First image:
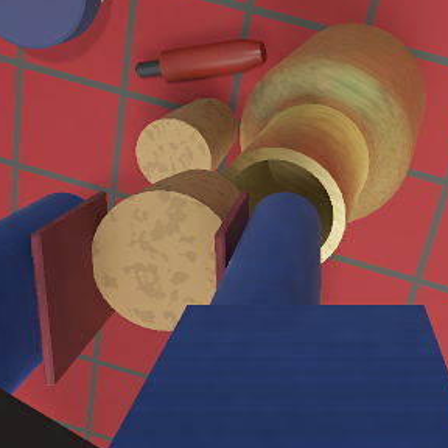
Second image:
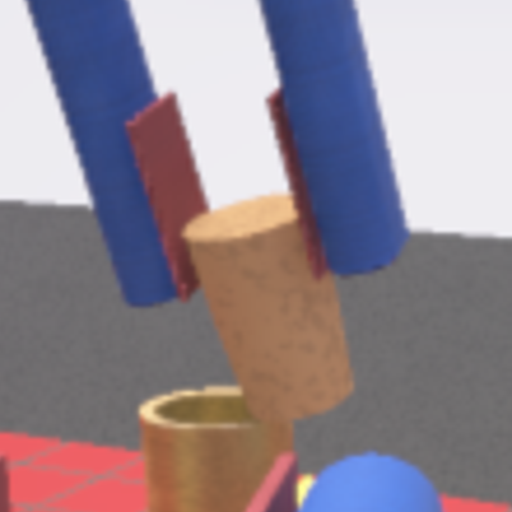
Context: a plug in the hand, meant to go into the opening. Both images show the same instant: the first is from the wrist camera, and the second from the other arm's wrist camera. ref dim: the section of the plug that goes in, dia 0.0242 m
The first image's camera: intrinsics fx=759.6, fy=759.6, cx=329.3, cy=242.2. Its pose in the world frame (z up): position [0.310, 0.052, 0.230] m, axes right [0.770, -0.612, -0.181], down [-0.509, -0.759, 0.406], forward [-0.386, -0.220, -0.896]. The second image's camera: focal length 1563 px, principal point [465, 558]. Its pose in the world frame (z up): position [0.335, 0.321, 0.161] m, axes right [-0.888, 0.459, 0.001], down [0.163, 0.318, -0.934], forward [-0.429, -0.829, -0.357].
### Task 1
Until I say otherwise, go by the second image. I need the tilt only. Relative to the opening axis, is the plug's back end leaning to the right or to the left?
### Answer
left
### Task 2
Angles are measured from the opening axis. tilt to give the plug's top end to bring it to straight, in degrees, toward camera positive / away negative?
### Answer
-6°
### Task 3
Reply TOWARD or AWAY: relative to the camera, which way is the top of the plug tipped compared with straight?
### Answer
TOWARD
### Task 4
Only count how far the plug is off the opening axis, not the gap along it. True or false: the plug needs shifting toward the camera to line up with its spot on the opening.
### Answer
False
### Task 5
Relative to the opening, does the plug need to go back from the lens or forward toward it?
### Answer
Back from the lens, 4.7 mm.
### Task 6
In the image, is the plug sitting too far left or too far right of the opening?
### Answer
Right
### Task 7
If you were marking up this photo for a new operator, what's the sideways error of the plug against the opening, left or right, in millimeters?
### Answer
Right, 17.0 mm
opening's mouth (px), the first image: [278, 212]
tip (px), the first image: [199, 216]
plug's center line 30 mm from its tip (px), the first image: [172, 251]
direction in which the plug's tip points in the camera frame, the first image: [0.00, -0.25, 0.97]
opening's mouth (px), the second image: [216, 408]
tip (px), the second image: [301, 397]
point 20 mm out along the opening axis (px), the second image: [210, 309]
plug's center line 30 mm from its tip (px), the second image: [260, 254]
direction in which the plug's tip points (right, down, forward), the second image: [0.21, 0.86, 0.47]
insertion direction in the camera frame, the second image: [0.00, 0.93, 0.36]
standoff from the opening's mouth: 2.8 mm
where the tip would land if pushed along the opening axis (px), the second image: [301, 411]
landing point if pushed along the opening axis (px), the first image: [203, 211]
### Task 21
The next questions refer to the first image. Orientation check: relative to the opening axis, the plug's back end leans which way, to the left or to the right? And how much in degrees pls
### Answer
right, 10 degrees
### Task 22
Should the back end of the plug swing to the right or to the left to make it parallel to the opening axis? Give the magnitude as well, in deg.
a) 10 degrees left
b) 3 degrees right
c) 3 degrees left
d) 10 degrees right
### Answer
a
